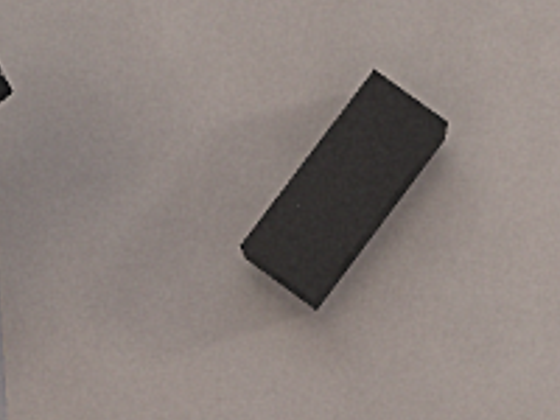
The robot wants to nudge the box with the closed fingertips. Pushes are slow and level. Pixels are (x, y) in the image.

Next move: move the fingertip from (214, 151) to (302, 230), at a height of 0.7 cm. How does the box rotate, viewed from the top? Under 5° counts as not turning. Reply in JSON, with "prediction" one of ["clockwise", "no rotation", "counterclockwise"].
{"prediction": "counterclockwise"}
